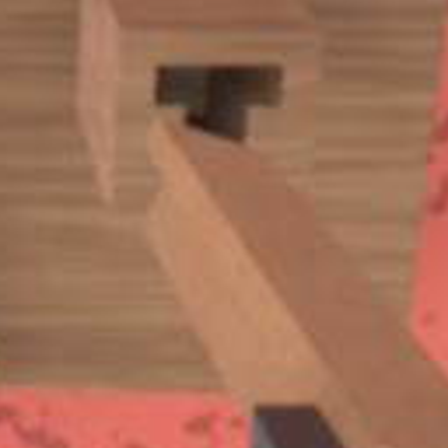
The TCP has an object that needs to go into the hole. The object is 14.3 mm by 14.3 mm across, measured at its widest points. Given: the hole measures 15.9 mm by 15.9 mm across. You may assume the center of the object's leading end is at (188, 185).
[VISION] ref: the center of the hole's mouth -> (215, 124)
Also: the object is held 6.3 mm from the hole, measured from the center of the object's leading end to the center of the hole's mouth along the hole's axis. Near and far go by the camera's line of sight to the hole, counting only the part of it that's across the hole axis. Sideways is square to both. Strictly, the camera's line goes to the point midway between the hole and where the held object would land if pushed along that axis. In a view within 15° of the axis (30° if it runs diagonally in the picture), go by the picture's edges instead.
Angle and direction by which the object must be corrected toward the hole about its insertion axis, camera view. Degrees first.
19.0° counterclockwise

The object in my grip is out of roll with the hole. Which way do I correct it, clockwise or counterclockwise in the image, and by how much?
Counterclockwise, by 19.0°.

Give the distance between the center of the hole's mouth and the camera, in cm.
21.4 cm

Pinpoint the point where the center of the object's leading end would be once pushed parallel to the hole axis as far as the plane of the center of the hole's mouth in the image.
(180, 168)

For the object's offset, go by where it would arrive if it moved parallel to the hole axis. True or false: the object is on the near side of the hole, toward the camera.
False

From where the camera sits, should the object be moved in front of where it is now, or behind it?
in front

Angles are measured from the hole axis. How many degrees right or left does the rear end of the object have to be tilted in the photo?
3.2° left.

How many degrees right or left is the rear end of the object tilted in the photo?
3.2° right.

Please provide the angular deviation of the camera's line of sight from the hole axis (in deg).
21.4 deg

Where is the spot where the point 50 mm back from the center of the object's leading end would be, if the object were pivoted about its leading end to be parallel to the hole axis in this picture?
(272, 369)

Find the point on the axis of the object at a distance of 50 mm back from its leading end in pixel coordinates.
(300, 359)
